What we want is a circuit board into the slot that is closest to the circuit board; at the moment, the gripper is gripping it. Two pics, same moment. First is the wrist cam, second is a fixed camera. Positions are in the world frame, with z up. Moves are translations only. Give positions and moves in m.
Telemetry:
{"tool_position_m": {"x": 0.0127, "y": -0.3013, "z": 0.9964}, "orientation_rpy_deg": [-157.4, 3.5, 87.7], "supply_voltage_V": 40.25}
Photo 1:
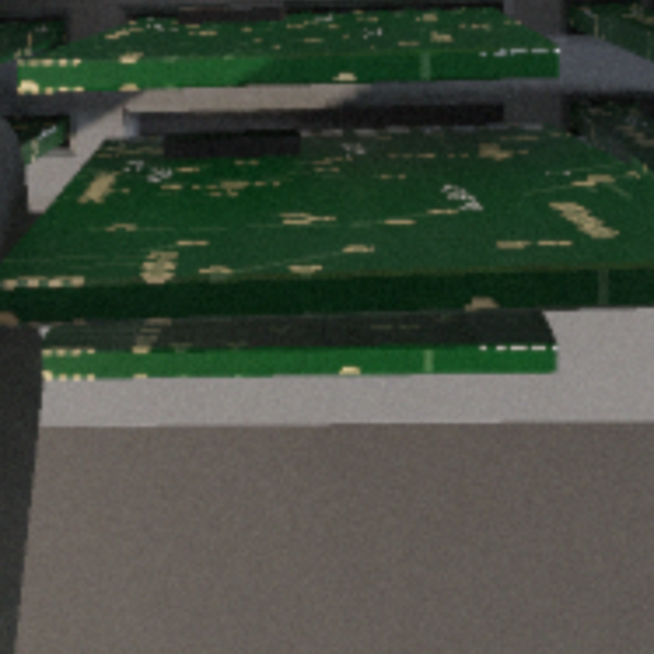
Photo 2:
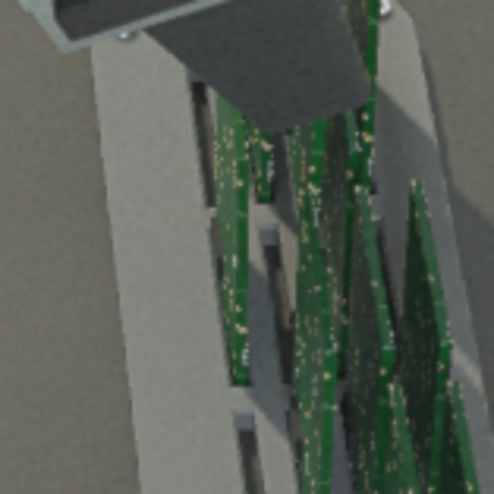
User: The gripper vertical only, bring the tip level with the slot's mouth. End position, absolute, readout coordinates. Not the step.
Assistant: {"x": 0.0127, "y": -0.3013, "z": 0.9678}
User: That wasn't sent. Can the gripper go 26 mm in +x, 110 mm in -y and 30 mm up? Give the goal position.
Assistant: {"x": 0.0387, "y": -0.4113, "z": 1.0264}
